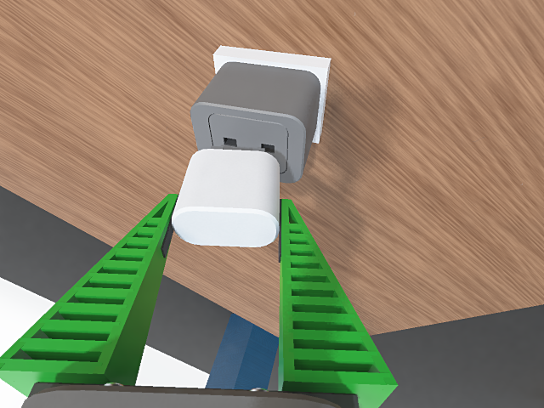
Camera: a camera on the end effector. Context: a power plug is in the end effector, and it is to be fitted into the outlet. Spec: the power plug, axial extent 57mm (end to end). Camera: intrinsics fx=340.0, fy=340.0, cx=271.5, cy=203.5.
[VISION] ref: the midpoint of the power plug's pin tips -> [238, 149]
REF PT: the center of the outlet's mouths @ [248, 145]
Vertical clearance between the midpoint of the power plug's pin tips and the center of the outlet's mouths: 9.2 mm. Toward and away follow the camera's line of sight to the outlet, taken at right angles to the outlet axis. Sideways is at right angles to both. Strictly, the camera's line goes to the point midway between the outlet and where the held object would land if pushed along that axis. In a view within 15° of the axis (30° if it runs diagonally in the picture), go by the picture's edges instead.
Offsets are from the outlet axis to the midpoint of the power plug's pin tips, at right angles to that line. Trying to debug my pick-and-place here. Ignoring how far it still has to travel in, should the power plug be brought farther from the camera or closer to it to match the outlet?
Farther

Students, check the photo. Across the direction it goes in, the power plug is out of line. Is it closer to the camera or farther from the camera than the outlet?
Closer

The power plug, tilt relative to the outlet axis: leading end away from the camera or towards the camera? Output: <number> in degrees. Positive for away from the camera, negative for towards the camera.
10

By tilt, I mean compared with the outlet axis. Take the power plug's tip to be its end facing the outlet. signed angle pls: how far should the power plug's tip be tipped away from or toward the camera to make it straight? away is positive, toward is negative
-10°

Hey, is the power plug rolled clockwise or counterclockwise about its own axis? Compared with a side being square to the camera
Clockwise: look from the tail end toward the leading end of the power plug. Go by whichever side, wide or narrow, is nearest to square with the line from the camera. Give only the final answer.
Counterclockwise

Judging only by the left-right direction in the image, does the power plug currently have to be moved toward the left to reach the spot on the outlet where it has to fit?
No
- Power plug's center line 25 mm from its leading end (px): [233, 179]
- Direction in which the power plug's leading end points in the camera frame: [0.02, -0.70, 0.72]
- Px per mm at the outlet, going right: 1.8
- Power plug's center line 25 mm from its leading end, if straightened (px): [221, 181]
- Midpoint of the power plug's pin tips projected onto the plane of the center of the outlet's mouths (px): [243, 139]
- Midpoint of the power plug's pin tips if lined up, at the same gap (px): [243, 155]
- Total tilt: 14°
